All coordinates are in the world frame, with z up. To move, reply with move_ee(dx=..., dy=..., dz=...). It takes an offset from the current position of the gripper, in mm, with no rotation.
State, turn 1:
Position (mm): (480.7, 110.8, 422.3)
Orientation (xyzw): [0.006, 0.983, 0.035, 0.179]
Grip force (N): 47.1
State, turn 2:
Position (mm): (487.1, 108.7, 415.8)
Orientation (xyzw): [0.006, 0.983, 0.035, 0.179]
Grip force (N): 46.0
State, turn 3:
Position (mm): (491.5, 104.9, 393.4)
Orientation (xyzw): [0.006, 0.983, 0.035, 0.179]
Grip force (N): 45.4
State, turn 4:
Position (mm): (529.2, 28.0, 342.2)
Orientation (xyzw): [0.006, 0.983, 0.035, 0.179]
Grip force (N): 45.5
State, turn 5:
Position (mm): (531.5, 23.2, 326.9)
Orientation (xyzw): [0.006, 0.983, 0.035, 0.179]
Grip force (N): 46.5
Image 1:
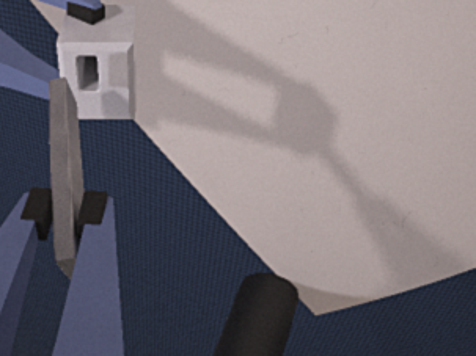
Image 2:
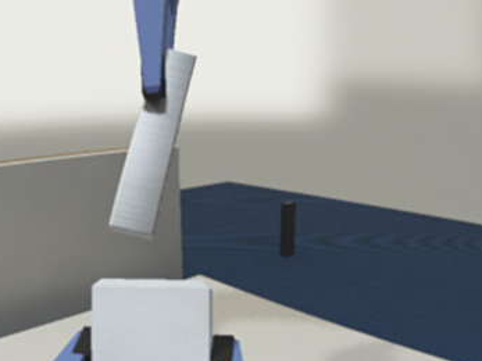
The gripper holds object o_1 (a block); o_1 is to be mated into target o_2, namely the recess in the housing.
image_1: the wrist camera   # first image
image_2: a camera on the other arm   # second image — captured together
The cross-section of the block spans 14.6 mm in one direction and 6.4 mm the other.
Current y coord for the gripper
23.2 mm
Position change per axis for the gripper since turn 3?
(40.0, -81.7, -66.5)
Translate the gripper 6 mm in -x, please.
move_ee(dx=-6.0, dy=0.0, dz=0.0)
